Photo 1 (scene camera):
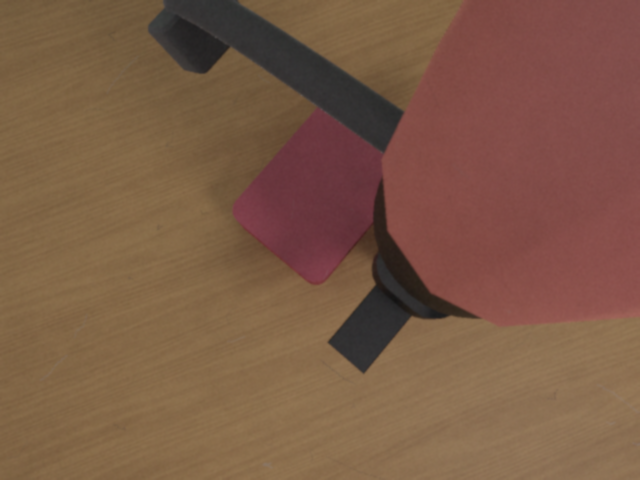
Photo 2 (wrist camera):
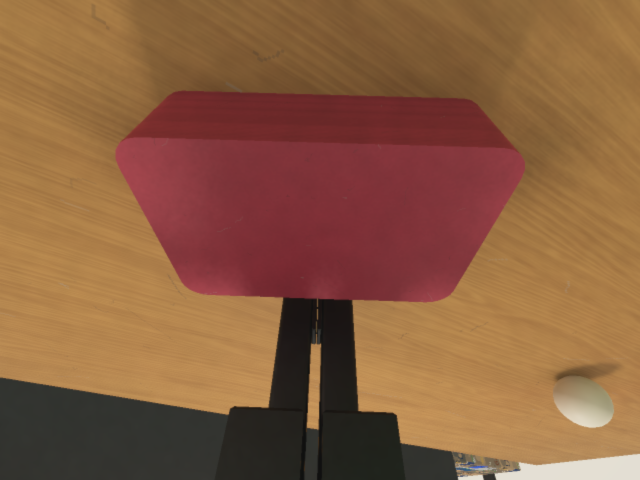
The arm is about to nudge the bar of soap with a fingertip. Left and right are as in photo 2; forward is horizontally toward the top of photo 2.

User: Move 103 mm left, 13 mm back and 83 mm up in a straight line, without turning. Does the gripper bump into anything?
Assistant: No
